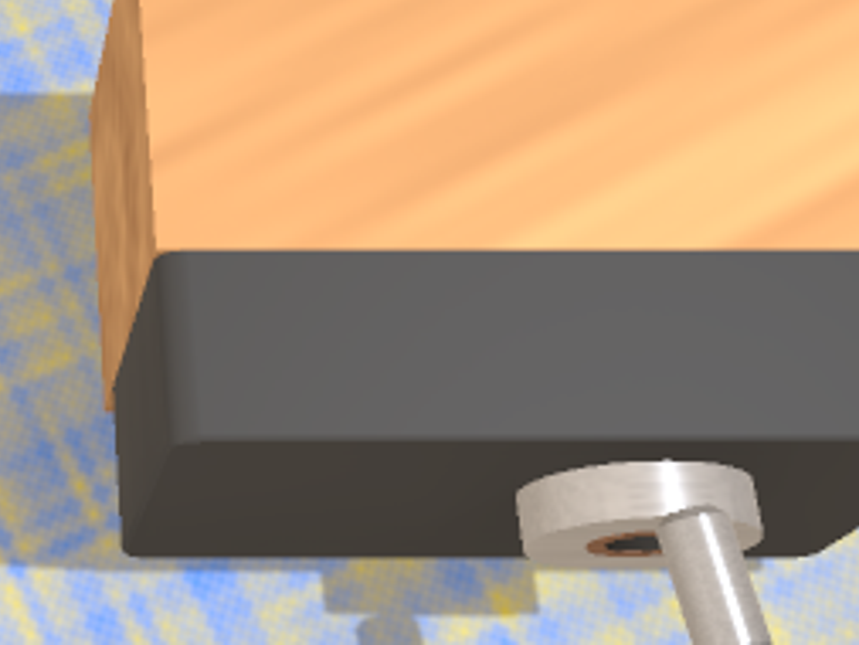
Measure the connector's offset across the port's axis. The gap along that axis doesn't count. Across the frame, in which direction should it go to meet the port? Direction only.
left
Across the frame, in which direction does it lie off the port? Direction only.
right
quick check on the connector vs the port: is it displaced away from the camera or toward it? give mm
toward the camera, 11.9 mm
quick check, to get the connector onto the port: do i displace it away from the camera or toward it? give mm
away from the camera, 11.9 mm
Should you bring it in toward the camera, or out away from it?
Out away from it
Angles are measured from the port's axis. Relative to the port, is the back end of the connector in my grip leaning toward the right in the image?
Yes
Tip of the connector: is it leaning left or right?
Left.
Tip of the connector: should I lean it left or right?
Right.
